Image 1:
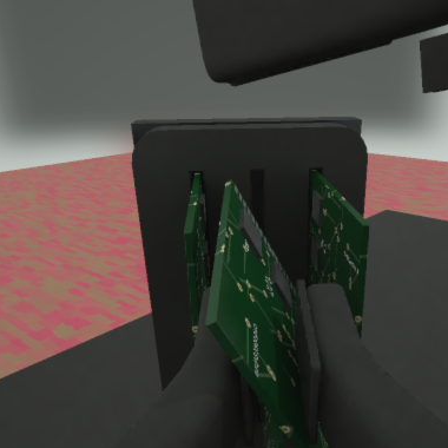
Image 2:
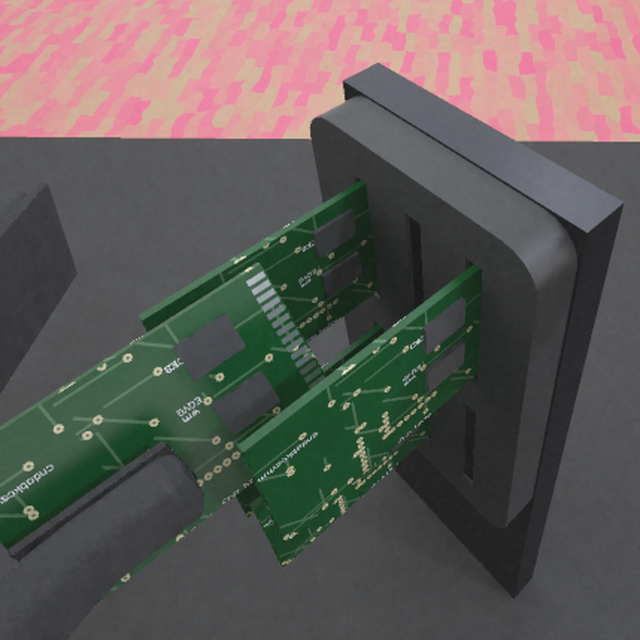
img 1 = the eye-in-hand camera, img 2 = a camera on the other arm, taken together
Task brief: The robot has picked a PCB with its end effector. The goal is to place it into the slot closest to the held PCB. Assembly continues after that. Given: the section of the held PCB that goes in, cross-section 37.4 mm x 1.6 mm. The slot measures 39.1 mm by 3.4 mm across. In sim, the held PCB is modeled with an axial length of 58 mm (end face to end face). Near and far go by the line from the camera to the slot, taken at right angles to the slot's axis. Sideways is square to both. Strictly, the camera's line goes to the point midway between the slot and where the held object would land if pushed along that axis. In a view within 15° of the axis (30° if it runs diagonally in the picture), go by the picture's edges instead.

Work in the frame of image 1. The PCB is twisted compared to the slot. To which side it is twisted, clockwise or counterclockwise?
Counterclockwise
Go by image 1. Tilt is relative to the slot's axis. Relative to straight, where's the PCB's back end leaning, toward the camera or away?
It's leaning away from the camera.
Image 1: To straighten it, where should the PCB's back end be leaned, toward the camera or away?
It should be leaned toward the camera.
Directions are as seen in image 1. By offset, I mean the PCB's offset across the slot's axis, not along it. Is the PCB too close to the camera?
Yes.
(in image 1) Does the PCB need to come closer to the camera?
No.
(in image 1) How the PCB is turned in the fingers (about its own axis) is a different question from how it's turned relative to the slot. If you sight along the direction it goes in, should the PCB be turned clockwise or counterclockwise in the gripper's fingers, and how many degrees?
Clockwise, 27 degrees
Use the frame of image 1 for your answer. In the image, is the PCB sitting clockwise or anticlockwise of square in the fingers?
anticlockwise
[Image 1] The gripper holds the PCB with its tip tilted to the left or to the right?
The tip is tilted to the right.
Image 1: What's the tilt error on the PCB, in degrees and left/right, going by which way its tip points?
5° right
